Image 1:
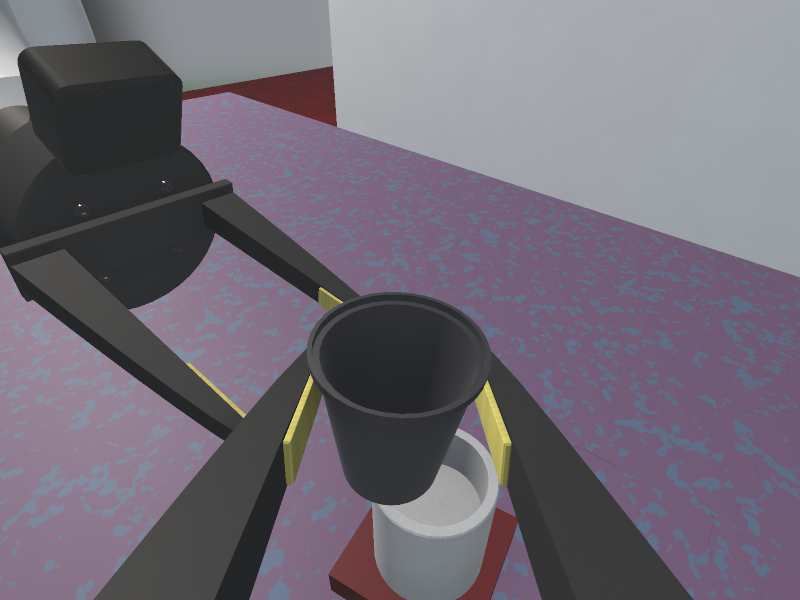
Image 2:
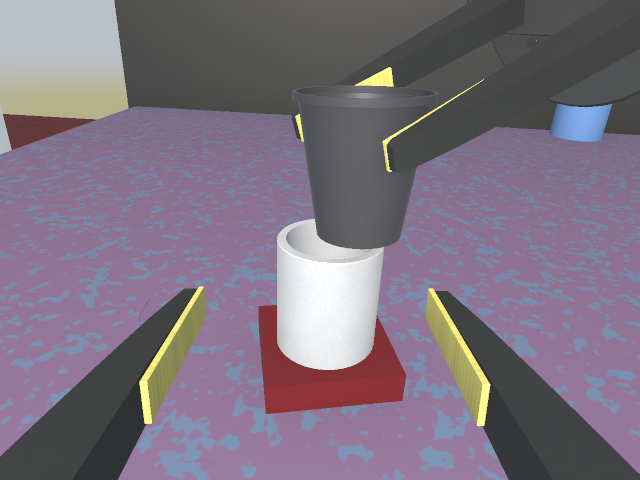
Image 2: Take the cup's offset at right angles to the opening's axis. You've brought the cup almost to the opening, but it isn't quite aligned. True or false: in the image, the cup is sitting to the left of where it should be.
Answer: False
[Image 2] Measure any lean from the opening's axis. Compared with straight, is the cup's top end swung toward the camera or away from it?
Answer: The top end is swung away from the camera.
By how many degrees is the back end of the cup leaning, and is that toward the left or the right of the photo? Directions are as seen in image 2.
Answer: 2°, toward the left.
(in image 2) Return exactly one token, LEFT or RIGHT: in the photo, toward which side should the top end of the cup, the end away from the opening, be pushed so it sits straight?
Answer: RIGHT
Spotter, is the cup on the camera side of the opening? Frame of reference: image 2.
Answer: Yes
